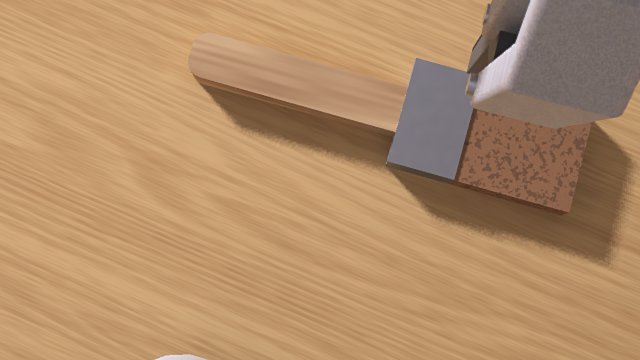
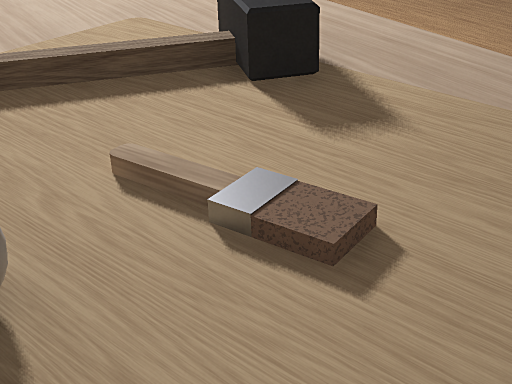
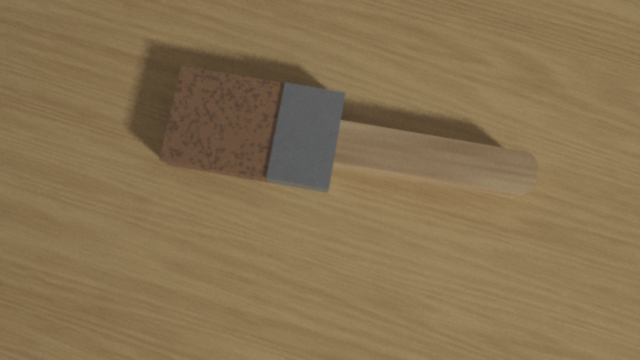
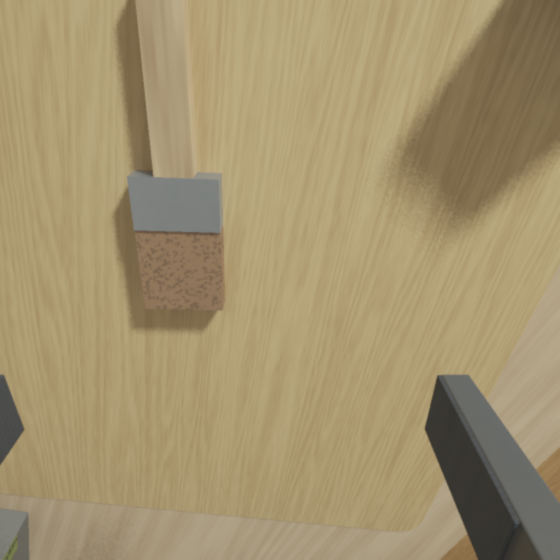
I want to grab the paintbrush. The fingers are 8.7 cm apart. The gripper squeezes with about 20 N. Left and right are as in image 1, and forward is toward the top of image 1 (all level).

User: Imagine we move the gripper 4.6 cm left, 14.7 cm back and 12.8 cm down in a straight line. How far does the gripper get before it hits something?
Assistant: All the way
